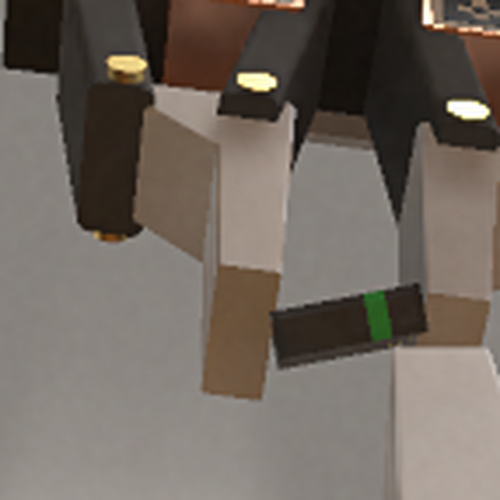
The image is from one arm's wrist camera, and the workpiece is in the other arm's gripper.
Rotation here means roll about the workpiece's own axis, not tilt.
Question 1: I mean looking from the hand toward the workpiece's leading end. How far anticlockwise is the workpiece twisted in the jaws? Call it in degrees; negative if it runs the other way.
-19
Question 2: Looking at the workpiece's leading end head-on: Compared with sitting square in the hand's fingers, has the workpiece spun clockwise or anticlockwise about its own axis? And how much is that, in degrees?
19° anticlockwise
